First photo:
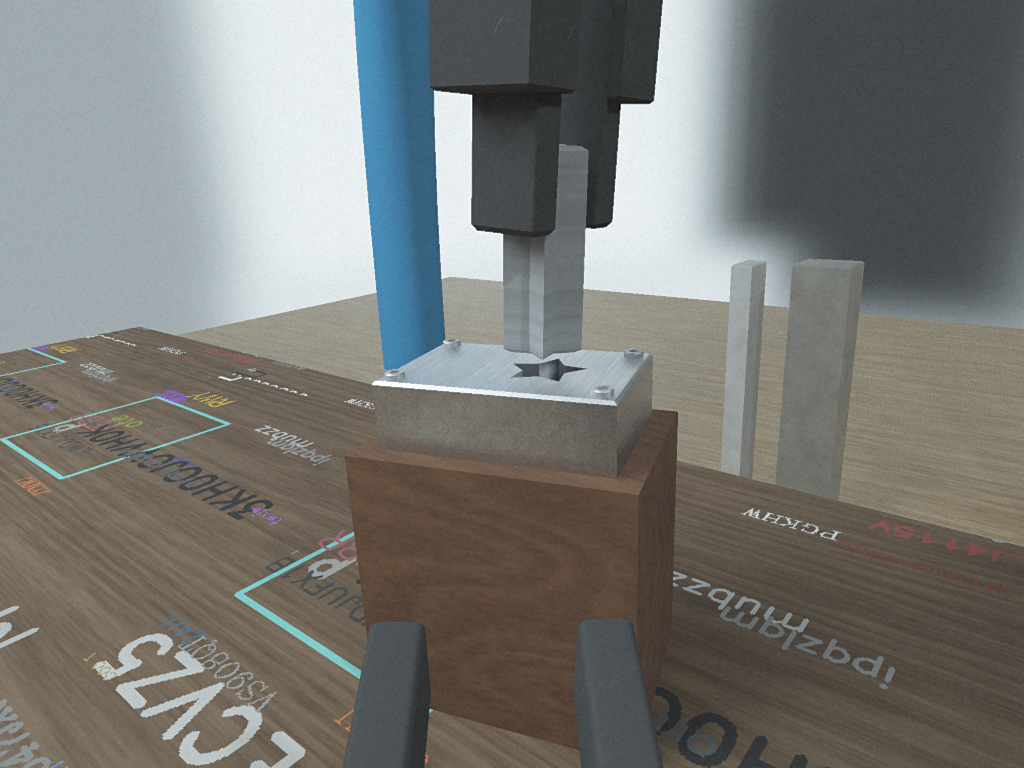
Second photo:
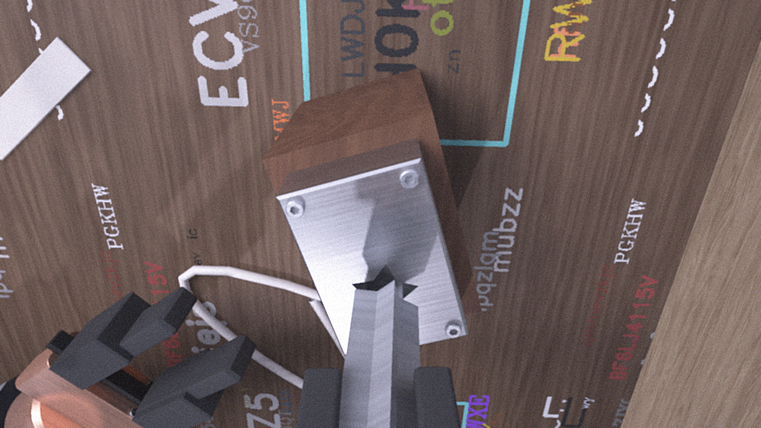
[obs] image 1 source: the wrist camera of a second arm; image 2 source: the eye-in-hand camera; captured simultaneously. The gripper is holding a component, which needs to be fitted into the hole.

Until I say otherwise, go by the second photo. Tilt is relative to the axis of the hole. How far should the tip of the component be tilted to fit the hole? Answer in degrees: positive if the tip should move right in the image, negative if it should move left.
-2°
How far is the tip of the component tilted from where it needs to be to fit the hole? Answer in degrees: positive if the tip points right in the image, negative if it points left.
+2°
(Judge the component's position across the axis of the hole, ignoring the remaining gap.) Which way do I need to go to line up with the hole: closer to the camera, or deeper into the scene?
Deeper into the scene.
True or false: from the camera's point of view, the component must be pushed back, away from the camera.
True
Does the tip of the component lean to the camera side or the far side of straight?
It leans to the camera side, by 4°.
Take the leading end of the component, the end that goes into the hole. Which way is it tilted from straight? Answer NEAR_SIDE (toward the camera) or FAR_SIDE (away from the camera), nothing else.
NEAR_SIDE
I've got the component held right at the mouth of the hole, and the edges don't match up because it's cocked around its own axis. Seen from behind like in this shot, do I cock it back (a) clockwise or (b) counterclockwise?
b
